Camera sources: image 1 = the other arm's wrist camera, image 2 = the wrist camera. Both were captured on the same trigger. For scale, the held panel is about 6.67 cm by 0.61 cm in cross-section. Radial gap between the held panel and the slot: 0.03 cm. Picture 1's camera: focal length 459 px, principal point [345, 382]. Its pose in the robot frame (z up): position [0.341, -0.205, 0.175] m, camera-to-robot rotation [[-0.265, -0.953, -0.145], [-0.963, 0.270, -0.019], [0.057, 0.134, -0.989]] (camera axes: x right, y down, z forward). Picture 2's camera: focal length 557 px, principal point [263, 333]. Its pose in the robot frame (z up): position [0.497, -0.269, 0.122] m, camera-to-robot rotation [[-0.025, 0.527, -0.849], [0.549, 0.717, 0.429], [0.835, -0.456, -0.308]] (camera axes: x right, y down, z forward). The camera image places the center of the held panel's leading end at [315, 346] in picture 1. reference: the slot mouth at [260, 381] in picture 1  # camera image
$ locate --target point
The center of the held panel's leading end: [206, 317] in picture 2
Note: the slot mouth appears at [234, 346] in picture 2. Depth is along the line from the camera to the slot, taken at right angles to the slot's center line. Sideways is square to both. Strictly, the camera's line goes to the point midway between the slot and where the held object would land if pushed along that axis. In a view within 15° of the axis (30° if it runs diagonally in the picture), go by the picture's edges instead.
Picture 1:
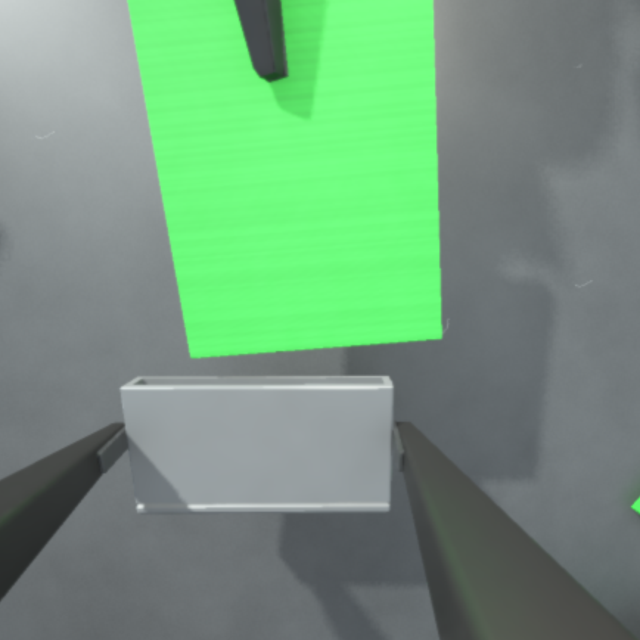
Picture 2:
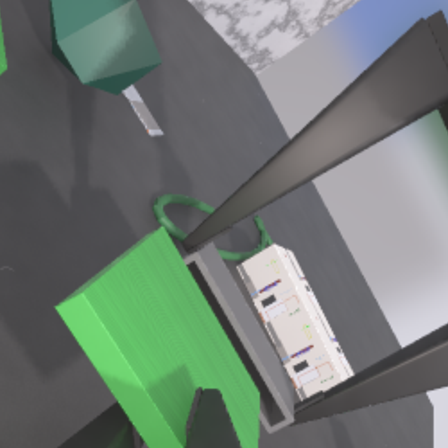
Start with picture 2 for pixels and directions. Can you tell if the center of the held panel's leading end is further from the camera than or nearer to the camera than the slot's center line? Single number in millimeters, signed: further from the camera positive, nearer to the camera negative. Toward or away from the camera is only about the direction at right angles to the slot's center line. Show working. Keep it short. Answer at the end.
Picture 2: leading end at [206, 317], slot at [234, 346]
Picture 1: leading end at [315, 346], slot at [260, 381]
Let g be the gap along the axis, d the offset away from picture 2's camera, and s the offset to the right in picture 2
s ≈ -13.1 mm
In picture 2 it looks -6.1 mm out along the axis: 0.3 g + 0.95 d + 0.1 s = -6.1
In picture 1 it looks 8.6 mm out along the axis: 0.96 g + 0.24 d - 0.11 s = 8.6
Solving: g = 9.5 mm, d = -8.0 mm
Answer: -8.0

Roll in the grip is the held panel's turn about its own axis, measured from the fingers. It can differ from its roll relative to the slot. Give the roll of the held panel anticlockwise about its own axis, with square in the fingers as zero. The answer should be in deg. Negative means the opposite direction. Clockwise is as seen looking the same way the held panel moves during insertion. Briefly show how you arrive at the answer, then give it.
Across its leading end, its midline runs from [155, 230] to [252, 397]
Square in the fingers, that would run from [201, 218] to [210, 406]
So it's rolled about 27° anticlockwise
Answer: 27

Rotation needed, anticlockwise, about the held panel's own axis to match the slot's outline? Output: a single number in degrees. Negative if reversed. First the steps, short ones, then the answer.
Across its leading end, its midline runs from [155, 230] to [252, 397]
Matched to the slot, that would run from [153, 231] to [254, 396]
So it's rolled about 1° clockwise
Answer: 1

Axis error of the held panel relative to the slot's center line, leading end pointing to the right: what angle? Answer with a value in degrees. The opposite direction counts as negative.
-4

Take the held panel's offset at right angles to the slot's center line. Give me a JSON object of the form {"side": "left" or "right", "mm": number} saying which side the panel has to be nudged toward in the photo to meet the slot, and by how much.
{"side": "right", "mm": 13.1}

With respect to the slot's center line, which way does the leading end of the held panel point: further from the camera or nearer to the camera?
nearer

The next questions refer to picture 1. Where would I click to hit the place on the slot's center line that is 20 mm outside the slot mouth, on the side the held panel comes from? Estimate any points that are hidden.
[256, 307]

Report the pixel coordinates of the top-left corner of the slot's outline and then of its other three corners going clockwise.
[131, 385], [142, 378], [382, 377], [384, 384]

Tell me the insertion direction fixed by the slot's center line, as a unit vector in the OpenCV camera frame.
[0.00, 0.96, 0.27]

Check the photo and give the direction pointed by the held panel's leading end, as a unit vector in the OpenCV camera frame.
[0.08, 0.96, 0.27]

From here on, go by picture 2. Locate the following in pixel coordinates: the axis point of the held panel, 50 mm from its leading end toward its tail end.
[185, 377]

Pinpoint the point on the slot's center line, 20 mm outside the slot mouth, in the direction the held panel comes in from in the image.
[227, 364]

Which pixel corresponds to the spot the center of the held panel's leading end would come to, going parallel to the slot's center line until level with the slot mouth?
[210, 311]

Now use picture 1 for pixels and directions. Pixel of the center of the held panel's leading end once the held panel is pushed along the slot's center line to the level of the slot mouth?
[316, 380]
